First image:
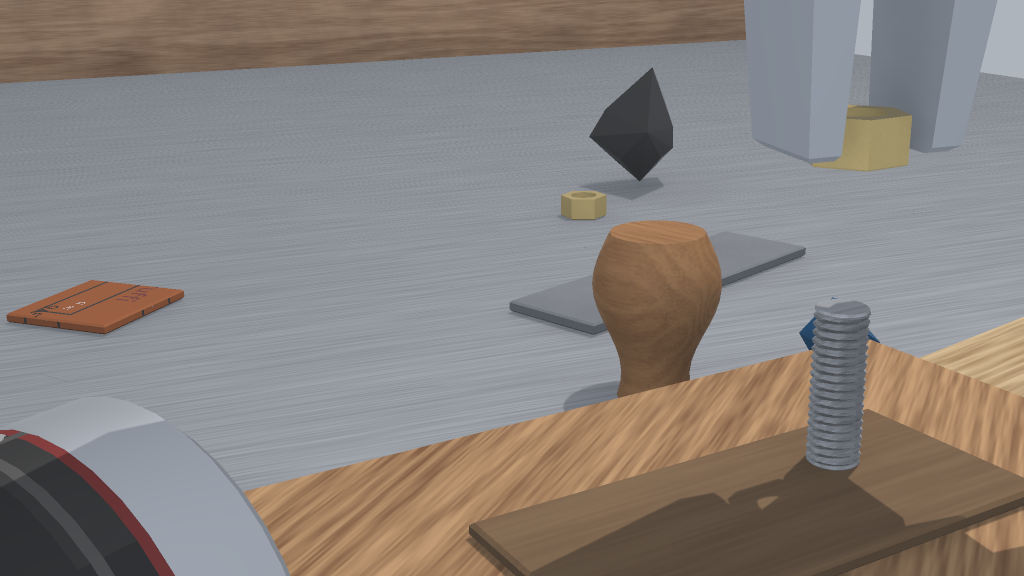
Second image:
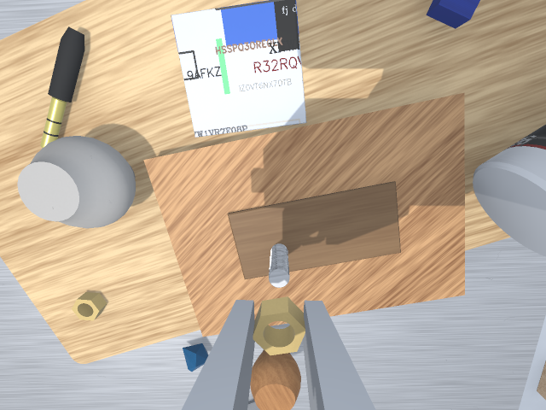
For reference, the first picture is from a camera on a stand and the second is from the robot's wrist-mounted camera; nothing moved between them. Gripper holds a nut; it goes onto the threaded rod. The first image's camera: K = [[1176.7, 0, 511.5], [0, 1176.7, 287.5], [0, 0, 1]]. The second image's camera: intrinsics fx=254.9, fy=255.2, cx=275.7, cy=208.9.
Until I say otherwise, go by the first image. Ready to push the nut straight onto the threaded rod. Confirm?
Yes. It's lined up and straight, so push it straight on.

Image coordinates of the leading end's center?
(852, 161)

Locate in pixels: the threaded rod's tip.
(842, 306)

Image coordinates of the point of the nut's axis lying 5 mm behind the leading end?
(854, 132)

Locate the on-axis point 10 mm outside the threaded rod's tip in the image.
(846, 252)

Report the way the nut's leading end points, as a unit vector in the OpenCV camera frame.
[0.02, 0.96, 0.29]

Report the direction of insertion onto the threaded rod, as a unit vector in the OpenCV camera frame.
[0.02, 0.96, 0.29]

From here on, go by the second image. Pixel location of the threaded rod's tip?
(279, 278)

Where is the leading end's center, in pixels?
(279, 316)

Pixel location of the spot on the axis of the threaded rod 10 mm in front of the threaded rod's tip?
(279, 291)

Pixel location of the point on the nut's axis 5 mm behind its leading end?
(279, 326)

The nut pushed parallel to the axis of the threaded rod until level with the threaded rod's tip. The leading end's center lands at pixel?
(279, 278)

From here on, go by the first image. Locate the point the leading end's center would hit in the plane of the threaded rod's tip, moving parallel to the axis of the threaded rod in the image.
(842, 307)
